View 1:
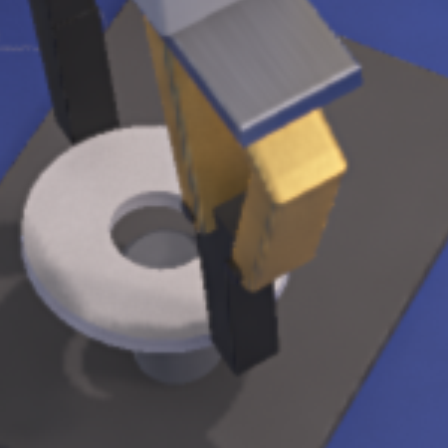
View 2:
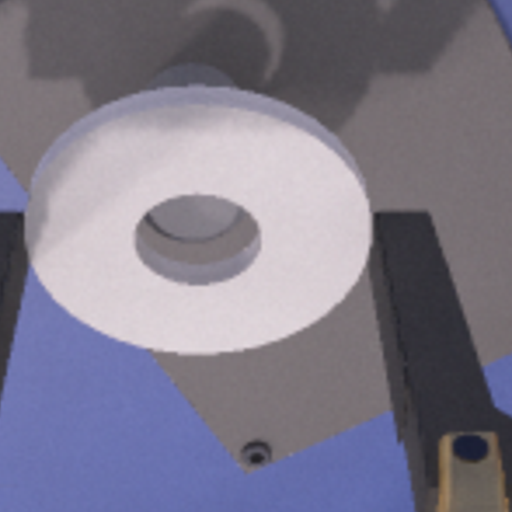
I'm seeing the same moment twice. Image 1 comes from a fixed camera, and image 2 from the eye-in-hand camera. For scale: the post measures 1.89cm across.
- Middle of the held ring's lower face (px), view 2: (198, 220)

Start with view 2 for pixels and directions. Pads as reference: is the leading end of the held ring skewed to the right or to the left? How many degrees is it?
Hard to tell from this view: probably between 4.0 degrees left and 24.0 degrees right. I'd look again from closer, or from another side.
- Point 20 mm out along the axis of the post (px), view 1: (149, 207)
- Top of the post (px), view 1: (161, 262)
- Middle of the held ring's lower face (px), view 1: (158, 244)
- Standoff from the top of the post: 6 mm
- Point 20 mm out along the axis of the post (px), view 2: (193, 270)
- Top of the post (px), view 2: (193, 200)
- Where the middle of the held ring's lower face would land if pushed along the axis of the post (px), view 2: (197, 202)
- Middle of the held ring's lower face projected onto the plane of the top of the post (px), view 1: (161, 259)
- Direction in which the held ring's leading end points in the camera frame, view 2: [-0.01, -0.61, 0.79]

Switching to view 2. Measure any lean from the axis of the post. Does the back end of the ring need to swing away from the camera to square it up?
No

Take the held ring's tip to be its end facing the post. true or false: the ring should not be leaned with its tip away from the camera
false

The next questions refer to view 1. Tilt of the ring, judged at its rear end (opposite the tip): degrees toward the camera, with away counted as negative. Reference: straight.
-3.1°

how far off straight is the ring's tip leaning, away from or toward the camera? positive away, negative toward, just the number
-3.1°
